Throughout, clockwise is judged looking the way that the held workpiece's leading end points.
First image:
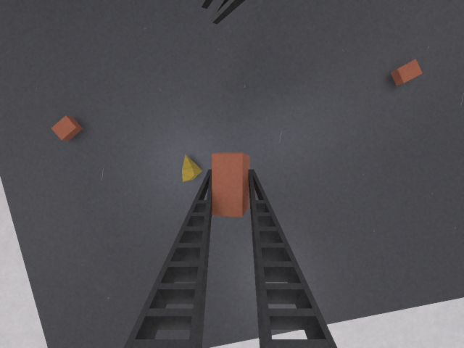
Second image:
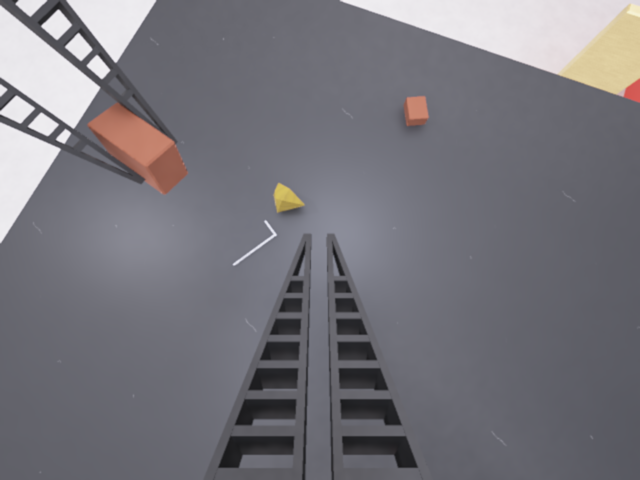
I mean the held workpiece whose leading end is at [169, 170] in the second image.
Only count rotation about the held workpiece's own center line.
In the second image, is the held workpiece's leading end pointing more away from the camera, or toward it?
Toward
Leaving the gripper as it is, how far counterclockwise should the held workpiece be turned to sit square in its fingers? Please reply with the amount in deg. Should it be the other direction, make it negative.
-13
